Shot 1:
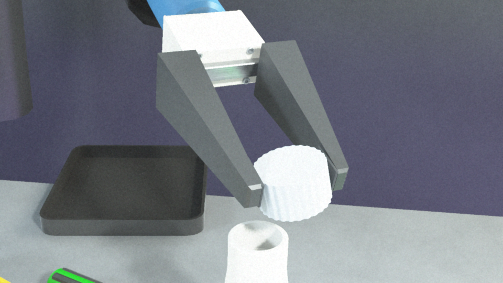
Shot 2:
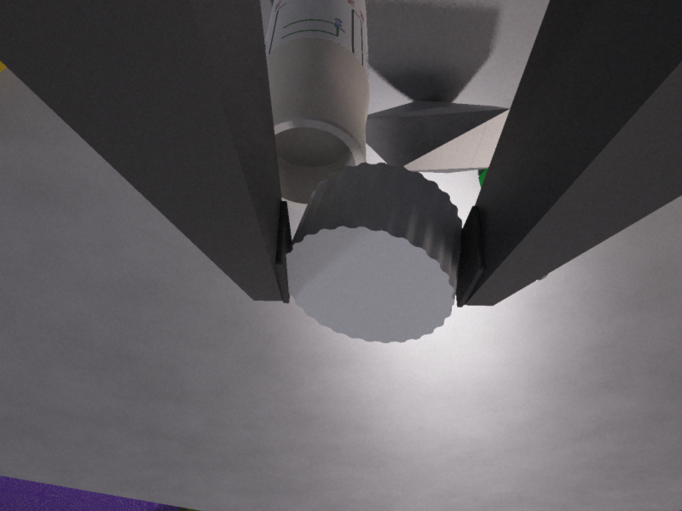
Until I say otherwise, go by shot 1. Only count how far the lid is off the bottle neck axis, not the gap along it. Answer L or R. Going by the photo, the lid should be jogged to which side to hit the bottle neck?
L
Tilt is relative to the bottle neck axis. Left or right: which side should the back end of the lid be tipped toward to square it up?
Right
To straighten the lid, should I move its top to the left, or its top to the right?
Top to the right
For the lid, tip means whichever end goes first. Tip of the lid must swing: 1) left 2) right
1
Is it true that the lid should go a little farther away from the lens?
No
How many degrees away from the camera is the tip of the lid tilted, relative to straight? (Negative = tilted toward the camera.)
5°
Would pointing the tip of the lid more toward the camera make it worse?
No
